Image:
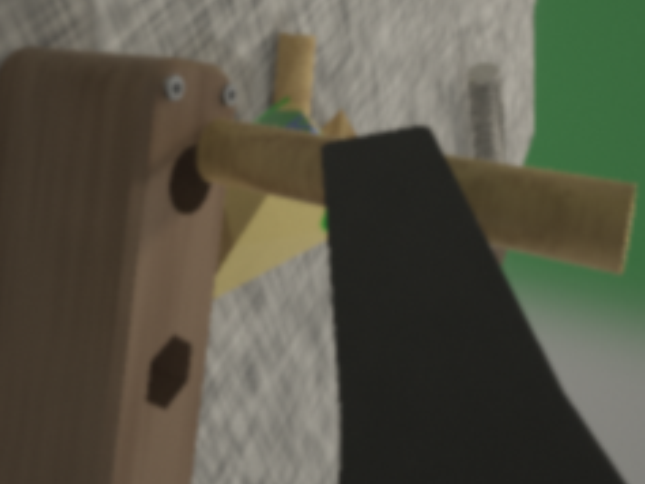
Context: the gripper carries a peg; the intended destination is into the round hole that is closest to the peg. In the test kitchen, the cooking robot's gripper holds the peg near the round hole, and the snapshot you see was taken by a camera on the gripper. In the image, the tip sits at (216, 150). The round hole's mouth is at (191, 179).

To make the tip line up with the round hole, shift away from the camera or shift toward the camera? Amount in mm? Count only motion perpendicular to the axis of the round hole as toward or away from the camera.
toward, 5.7 mm
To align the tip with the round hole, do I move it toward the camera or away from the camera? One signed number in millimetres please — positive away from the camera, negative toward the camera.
-5.7
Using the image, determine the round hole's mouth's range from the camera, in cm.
12.1 cm
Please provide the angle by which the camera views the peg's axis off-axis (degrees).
56°
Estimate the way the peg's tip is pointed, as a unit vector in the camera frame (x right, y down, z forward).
[-0.83, -0.13, 0.55]
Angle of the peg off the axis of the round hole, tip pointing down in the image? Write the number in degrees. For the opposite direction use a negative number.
-1
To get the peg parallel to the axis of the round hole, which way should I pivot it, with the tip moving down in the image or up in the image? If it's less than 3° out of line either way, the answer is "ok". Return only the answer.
ok
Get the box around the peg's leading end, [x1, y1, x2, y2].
[196, 118, 234, 181]
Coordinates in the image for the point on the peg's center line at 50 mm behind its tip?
(488, 202)
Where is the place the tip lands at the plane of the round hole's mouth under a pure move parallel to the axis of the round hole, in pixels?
(215, 149)
